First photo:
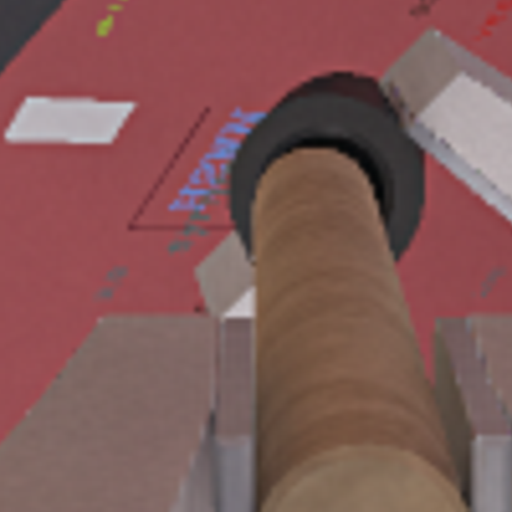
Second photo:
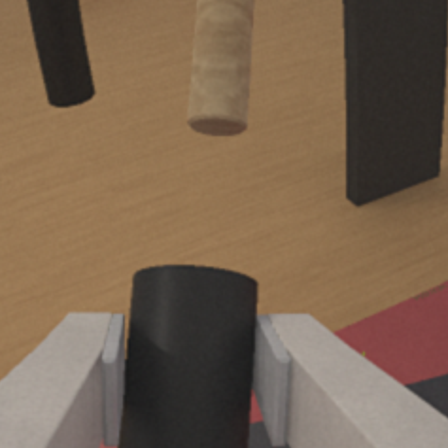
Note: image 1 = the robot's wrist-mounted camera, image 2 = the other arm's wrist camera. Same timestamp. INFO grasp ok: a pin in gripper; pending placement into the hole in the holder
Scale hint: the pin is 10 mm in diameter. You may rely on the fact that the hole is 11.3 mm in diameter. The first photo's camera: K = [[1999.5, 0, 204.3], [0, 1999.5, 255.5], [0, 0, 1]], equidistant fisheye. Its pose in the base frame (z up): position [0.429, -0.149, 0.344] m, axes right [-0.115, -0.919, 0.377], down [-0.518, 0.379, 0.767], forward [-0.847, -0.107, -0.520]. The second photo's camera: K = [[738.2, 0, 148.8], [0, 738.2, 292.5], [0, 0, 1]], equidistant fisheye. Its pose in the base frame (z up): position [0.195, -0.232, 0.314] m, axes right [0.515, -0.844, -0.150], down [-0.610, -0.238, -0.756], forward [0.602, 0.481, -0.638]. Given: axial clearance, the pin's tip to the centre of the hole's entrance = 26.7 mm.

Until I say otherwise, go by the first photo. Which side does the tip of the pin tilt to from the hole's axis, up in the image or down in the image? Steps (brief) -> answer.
Tip at (314, 205)
50 mm back along its center line: (337, 369)
If it were straight, that would be at (264, 310)
The difference has a component of 58.6 px down in the image
At about 16.6 px/mm, that's 58.6 / 16.6 = 3.5 mm
Its tail end leans asin(3.5 / 50) = 4° that way, so its tip points up in the image
Answer: Up

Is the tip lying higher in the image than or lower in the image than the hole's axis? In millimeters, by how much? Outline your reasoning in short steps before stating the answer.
Tip at (314, 205), hole at (325, 193)
Gap along the axis ≈ 26.7 mm
Pushed straight in, it lands at (330, 171)
Its miss has a component of 22.2 px up in the image
Scale that way ≈ 10.25 px/mm
Offset = 22.2 / 10.25 = 2.2 mm
Answer: Higher, 2.2 mm

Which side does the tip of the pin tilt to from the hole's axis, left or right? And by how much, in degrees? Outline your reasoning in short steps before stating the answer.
Tip at (314, 205)
50 mm back along its center line: (337, 369)
If it were straight, that would be at (264, 310)
The difference has a component of 73.4 px right
At about 16.88 px/mm, that's 73.4 / 16.88 = 4.3 mm
Its tail end leans asin(4.3 / 50) = 5° that way, so its tip points left
Answer: Left, 5 degrees
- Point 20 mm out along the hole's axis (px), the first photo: (313, 220)
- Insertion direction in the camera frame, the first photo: [0.11, -0.15, 0.98]
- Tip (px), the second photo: (217, 127)
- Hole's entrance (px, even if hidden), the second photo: (195, 281)
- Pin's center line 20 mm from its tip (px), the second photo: (224, 21)
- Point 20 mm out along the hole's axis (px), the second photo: (203, 160)
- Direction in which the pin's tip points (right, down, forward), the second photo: [-0.09, 0.99, -0.11]
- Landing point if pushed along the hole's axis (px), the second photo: (207, 284)
